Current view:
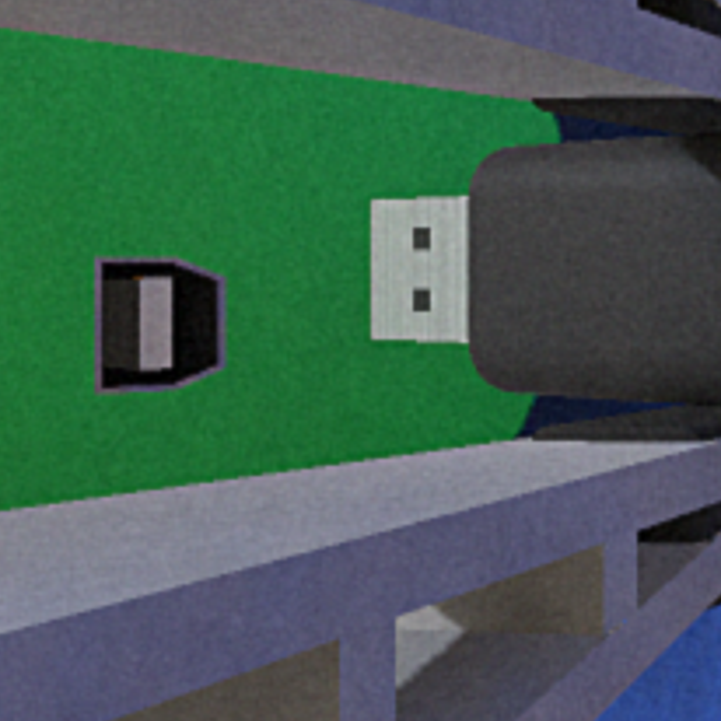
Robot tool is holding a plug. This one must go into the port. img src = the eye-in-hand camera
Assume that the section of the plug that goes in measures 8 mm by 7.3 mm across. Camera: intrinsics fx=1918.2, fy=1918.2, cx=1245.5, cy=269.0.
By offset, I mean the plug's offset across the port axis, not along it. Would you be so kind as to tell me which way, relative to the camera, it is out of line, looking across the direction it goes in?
Toward the camera

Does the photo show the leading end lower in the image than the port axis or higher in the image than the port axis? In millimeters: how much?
Higher, 3.7 mm

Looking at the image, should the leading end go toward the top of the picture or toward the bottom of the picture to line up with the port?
Down

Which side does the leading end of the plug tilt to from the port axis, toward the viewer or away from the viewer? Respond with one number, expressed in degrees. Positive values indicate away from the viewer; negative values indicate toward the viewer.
1

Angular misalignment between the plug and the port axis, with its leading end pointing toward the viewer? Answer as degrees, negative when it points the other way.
-1

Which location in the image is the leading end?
[426, 269]

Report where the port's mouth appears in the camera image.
[161, 323]

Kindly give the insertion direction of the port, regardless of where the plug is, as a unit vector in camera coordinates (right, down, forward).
[-0.81, 0.00, 0.59]

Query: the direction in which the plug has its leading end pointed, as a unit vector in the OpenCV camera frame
[-0.80, 0.00, 0.60]

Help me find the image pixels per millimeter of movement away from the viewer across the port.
14.7

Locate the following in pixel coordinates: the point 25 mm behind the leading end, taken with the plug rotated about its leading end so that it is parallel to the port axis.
[695, 267]

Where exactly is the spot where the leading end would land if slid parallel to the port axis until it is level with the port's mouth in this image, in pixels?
[141, 271]
